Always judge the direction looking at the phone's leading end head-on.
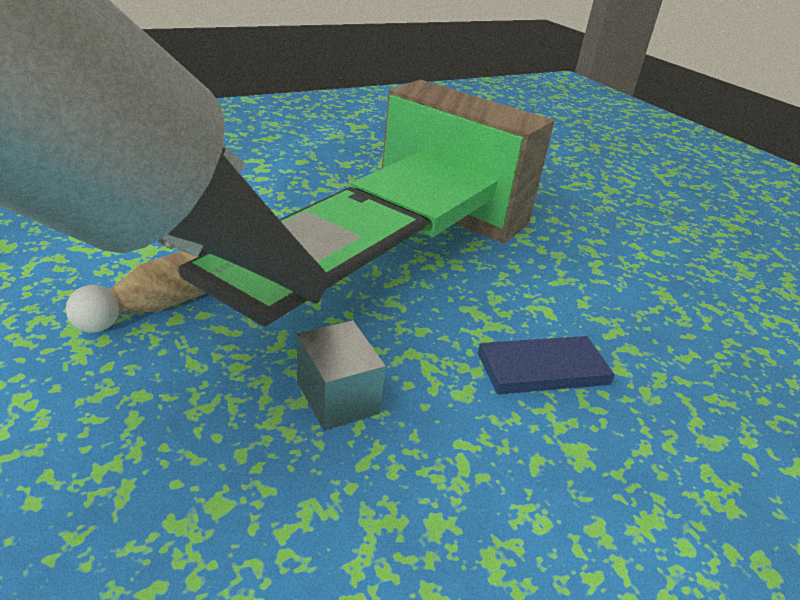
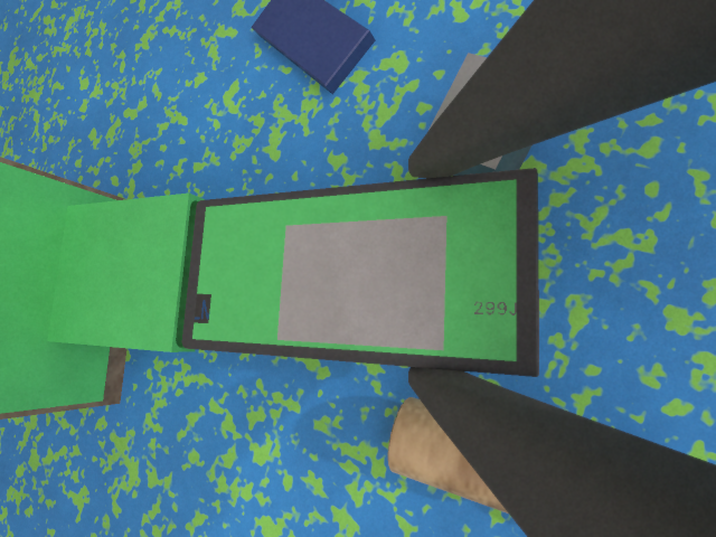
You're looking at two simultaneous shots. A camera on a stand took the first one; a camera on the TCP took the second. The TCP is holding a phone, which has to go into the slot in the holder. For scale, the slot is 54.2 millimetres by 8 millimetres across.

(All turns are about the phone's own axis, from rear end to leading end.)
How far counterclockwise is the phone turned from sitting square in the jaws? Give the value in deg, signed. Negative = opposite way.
9
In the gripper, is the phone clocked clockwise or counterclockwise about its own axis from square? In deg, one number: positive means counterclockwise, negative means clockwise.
9
